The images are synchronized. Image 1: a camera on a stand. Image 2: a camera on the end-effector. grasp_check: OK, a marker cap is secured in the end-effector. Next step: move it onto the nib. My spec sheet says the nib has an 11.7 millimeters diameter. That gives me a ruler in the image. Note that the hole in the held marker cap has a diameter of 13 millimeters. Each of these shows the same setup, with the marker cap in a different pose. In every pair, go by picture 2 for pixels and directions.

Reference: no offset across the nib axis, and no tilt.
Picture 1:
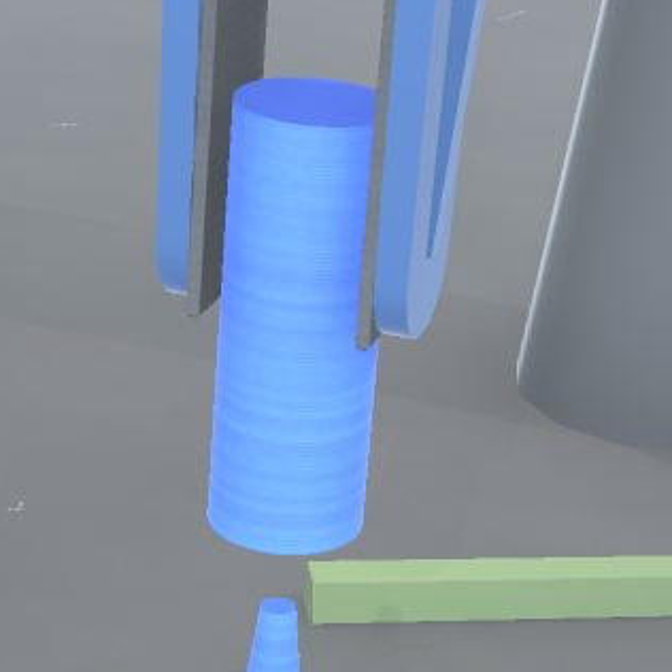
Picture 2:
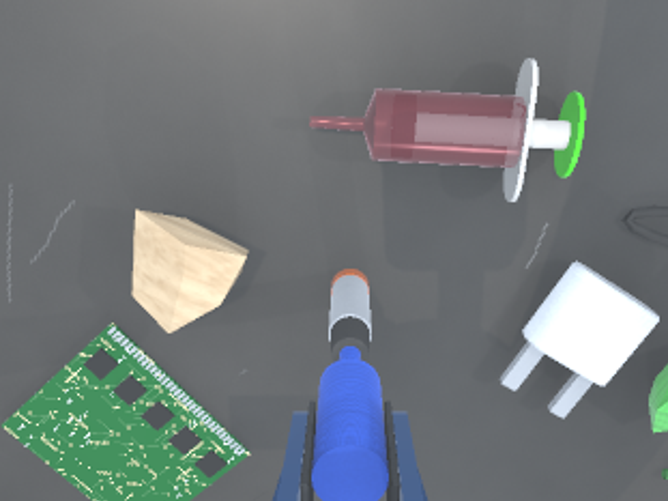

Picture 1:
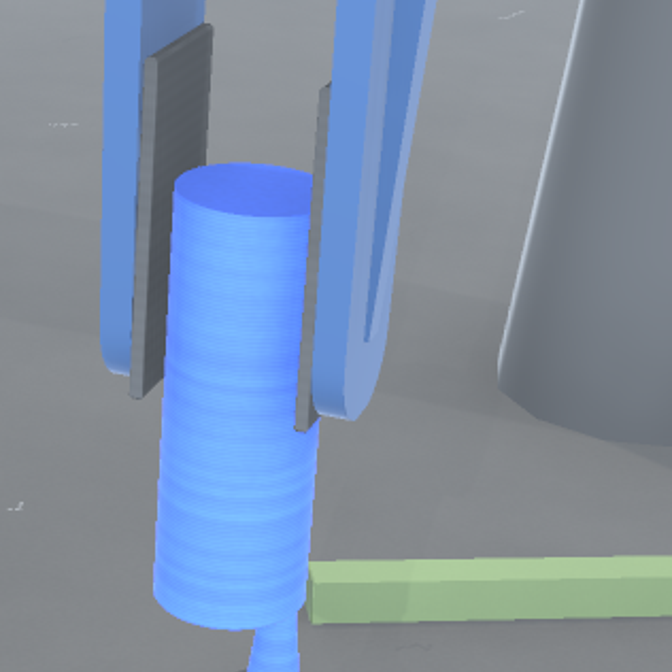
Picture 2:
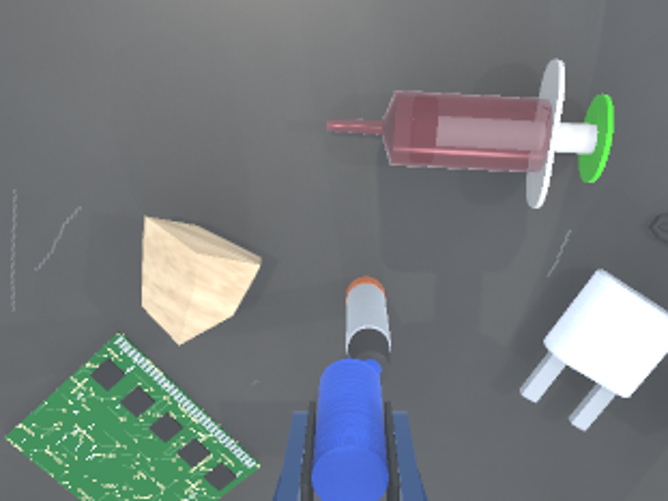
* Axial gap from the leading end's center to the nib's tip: 0.2 mm

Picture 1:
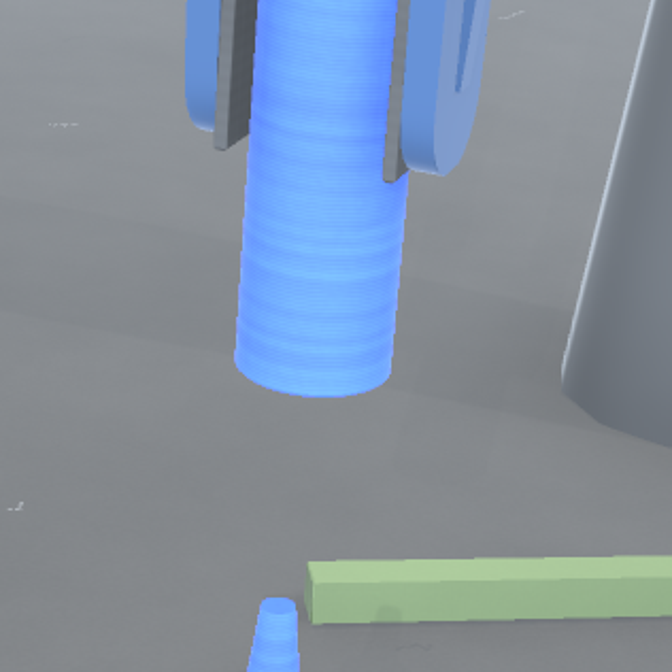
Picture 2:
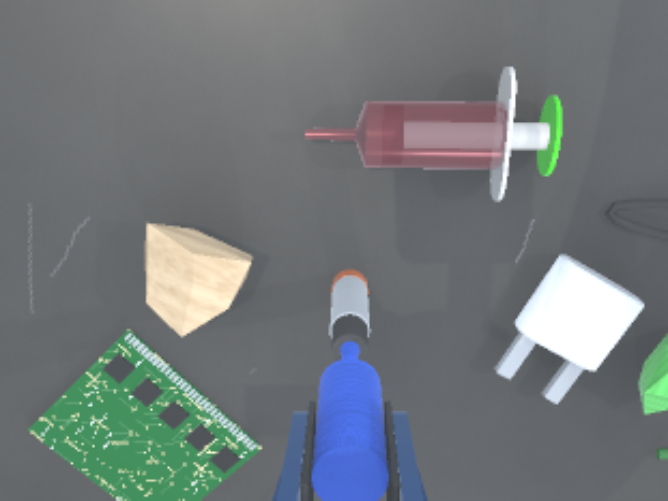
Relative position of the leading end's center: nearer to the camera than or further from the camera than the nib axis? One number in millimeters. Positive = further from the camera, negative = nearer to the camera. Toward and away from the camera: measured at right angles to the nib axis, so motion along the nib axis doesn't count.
-4.6
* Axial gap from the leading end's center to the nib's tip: 24.6 mm

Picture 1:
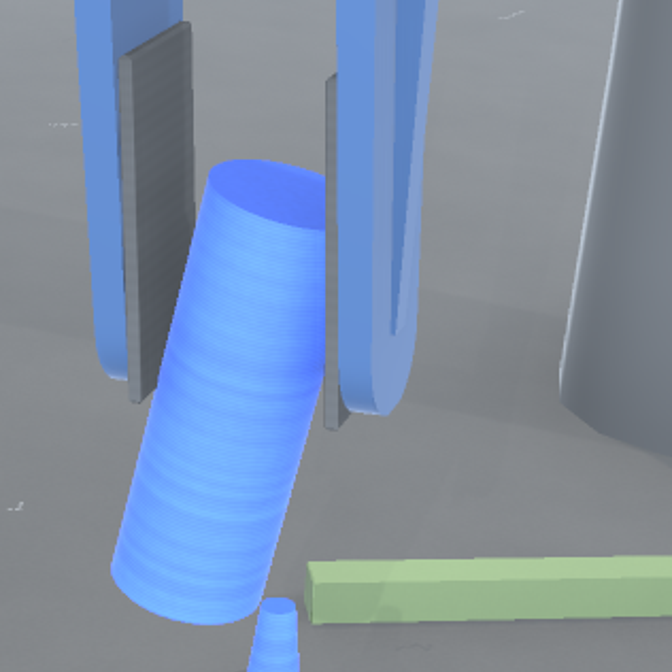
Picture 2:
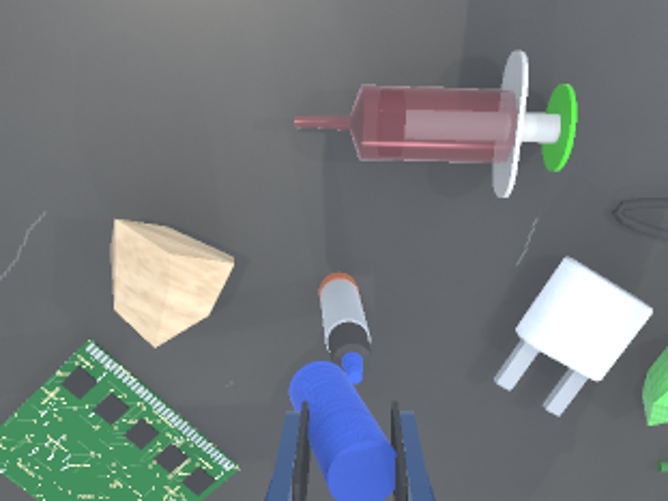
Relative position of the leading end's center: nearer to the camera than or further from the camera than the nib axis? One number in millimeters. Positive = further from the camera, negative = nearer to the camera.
1.1
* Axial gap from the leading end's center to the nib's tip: 1.5 mm

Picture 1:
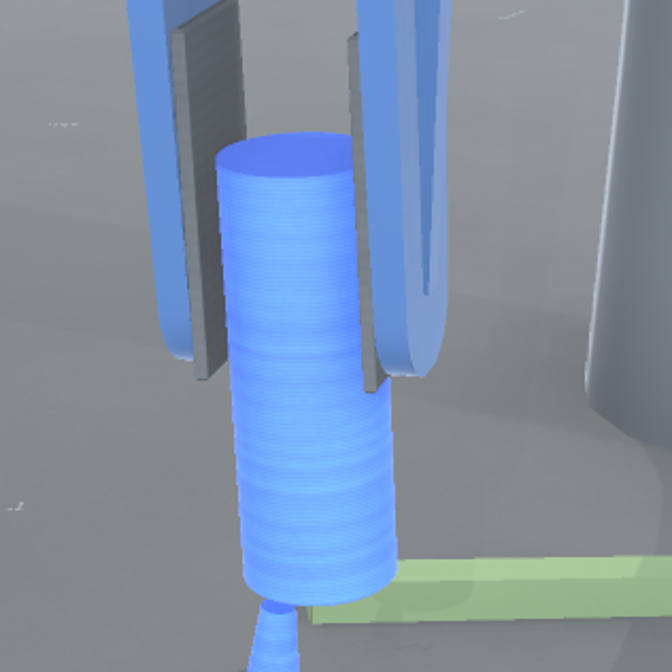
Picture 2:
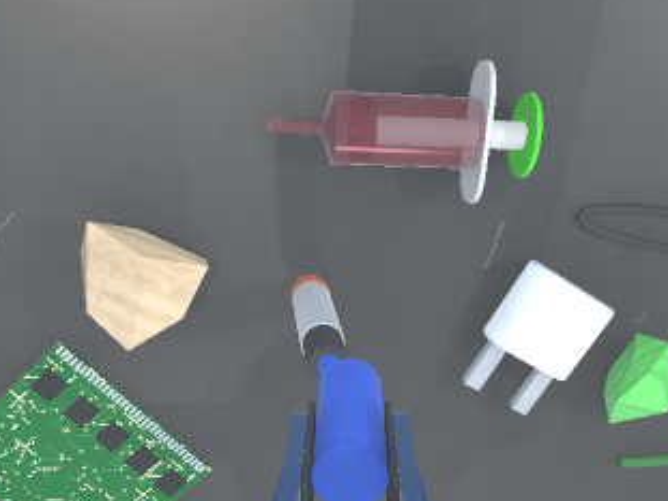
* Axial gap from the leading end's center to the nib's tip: 4.6 mm

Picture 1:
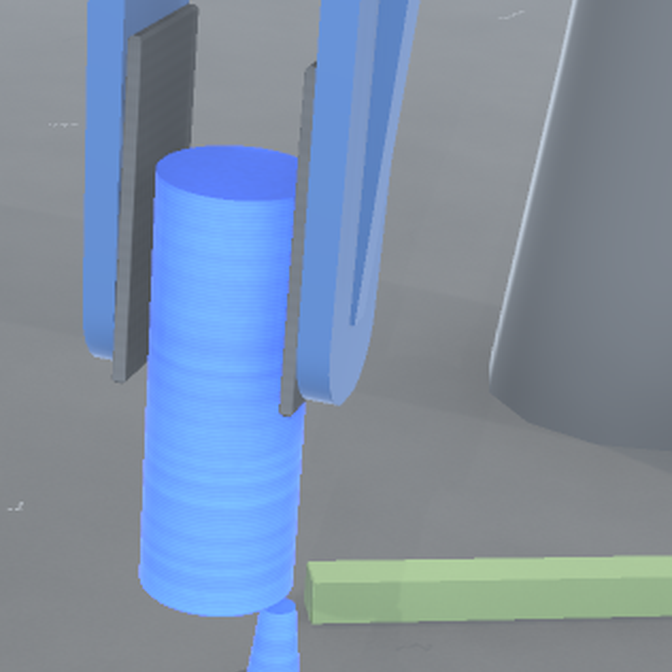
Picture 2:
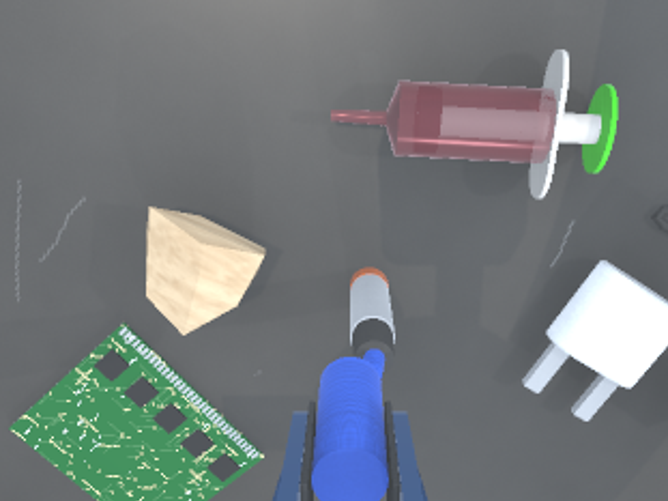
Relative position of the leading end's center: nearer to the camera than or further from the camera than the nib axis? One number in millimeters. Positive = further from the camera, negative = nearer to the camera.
1.2
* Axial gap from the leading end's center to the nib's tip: 2.2 mm
